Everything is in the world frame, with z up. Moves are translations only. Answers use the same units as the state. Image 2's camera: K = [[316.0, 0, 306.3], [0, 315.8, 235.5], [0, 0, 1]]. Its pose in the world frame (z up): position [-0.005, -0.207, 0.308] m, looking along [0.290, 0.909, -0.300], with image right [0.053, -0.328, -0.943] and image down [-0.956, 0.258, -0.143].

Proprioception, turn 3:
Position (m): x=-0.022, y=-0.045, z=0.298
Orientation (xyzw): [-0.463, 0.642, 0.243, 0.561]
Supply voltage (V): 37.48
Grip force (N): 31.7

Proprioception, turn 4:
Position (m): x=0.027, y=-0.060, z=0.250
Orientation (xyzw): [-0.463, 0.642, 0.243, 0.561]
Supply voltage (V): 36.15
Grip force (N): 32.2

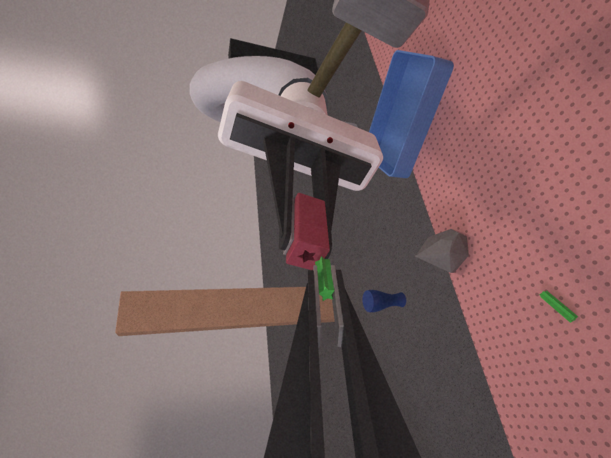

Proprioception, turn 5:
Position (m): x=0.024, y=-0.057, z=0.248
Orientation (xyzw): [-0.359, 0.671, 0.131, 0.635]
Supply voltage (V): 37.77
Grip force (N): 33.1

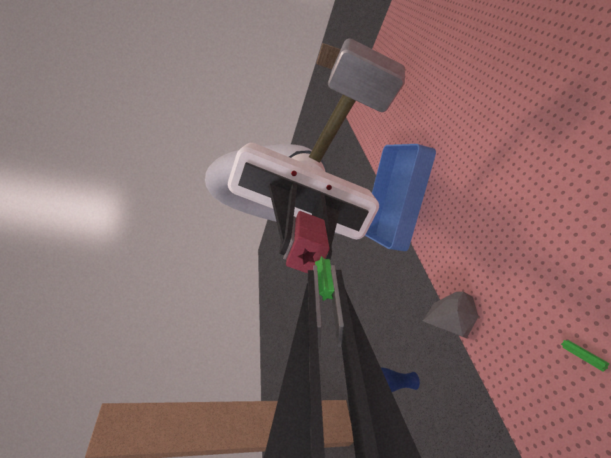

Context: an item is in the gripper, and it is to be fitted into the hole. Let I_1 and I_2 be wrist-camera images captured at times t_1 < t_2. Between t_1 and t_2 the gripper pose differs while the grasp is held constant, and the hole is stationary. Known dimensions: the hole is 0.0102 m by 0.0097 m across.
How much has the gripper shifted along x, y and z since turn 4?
x=-0.003, y=0.003, z=-0.002
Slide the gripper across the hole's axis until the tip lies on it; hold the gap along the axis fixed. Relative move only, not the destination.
x=0.002, y=0.001, z=0.009
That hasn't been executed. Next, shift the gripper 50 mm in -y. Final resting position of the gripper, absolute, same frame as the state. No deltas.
x=0.024, y=-0.107, z=0.248
